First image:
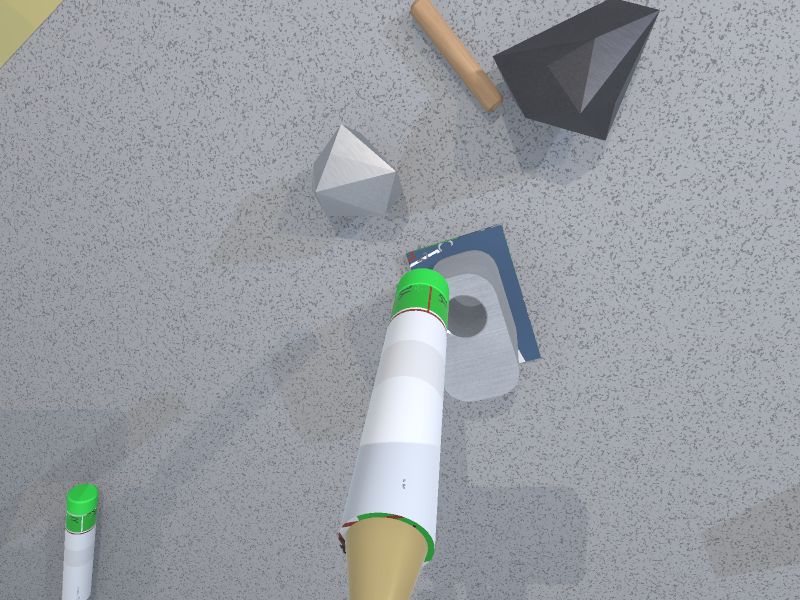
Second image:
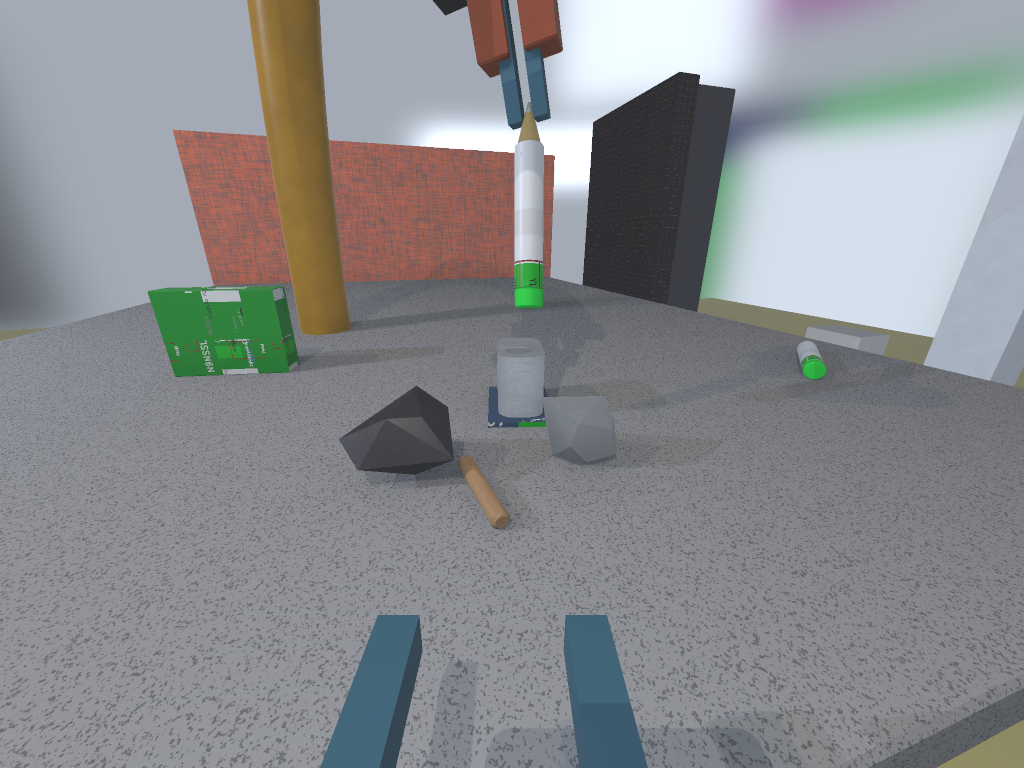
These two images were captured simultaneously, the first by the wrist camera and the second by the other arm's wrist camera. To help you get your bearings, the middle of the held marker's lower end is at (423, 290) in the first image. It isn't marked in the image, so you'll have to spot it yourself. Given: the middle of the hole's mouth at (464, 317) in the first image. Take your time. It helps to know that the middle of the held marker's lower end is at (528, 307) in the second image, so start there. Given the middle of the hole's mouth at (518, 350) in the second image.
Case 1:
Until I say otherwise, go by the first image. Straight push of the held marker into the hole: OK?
Not yet. Swing the held marker's back end 7 degrees left and 11 degrees towards the camera, pivoting on its leading end. Shift the held marker 18 mm right and 17 mm away from the camera. Then slide it straight in.
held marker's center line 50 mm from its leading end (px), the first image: (409, 386)
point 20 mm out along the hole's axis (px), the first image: (460, 335)
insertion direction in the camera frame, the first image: [0.19, -0.30, 0.94]
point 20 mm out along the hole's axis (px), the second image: (518, 322)
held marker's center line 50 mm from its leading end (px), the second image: (528, 224)
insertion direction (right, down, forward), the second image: [0.00, 0.94, 0.35]
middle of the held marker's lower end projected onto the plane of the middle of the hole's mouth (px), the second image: (527, 359)
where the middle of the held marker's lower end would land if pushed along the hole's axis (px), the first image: (435, 266)

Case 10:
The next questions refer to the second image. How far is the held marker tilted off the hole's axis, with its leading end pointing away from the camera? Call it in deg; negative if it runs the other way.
-13

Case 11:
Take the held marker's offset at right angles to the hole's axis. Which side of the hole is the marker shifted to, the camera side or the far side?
The camera side, 23 mm.

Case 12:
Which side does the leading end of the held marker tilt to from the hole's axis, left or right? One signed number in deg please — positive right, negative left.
1

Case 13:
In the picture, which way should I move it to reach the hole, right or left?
left
